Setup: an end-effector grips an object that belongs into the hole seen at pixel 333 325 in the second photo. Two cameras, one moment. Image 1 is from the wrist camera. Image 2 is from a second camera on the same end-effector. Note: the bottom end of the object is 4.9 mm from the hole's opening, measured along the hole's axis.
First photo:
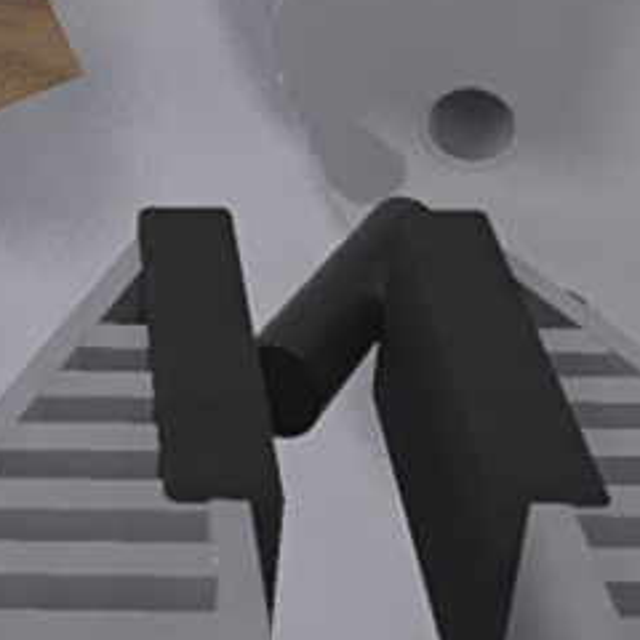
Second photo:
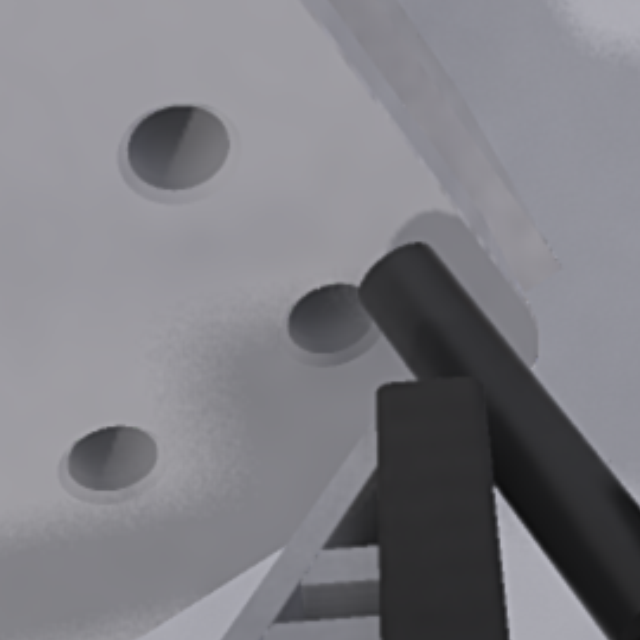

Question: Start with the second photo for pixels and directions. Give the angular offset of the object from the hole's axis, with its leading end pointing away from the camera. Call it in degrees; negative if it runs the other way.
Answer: -15.9

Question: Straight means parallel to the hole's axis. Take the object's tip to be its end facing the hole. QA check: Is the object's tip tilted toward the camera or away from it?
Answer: The tip is tilted 15.9° toward the camera.

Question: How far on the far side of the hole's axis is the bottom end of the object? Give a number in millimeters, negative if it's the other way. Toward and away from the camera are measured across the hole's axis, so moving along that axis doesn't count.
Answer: -6.6

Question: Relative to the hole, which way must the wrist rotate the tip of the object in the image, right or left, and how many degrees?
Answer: Right, 13.3 degrees

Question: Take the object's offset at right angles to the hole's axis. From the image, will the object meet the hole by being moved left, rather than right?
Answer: Yes

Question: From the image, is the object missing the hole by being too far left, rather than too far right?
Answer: No

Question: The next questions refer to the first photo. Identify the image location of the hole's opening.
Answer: (471, 130)

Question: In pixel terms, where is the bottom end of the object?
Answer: (405, 234)

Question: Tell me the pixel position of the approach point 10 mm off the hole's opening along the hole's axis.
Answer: (472, 203)

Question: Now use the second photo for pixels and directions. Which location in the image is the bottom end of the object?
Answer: (396, 276)

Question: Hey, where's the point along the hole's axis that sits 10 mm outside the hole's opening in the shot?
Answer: (365, 417)

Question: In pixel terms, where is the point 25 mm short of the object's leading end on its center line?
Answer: (614, 559)

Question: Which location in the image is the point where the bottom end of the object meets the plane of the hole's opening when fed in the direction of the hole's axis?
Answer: (379, 235)

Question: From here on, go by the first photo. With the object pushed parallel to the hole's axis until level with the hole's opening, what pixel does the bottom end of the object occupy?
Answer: (407, 199)

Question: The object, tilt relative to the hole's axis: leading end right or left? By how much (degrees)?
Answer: Right, 14.7°

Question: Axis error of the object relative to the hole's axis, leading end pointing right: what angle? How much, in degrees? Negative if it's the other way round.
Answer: 14.7
